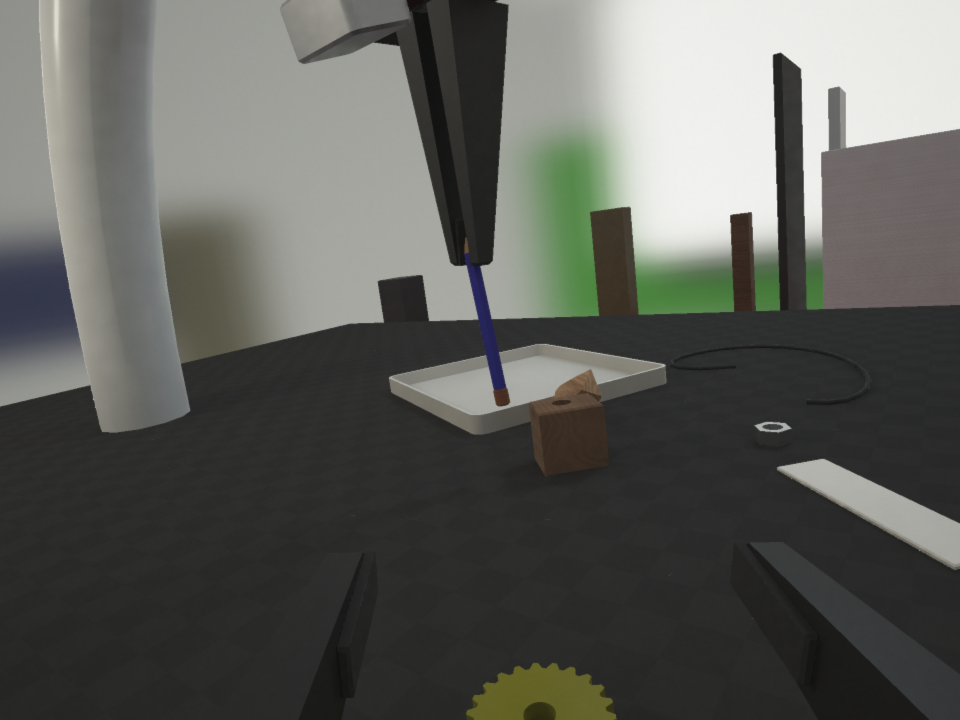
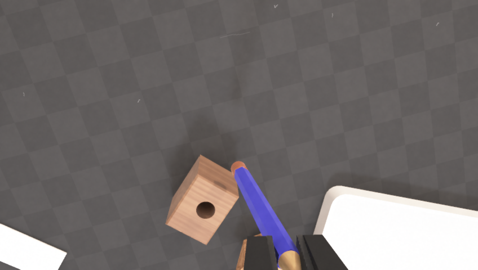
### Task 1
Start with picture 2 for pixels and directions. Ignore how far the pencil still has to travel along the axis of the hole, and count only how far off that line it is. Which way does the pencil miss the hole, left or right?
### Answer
right
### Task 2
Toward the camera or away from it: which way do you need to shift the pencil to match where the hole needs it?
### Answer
Away
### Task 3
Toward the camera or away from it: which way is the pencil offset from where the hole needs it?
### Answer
Toward
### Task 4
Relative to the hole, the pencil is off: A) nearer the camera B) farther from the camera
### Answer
A
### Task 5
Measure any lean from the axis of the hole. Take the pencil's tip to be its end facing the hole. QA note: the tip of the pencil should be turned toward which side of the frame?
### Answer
Right
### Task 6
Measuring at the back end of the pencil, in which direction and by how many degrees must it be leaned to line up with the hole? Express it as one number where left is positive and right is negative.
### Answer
+7°
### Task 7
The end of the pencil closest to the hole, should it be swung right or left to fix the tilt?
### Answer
It should be swung right.
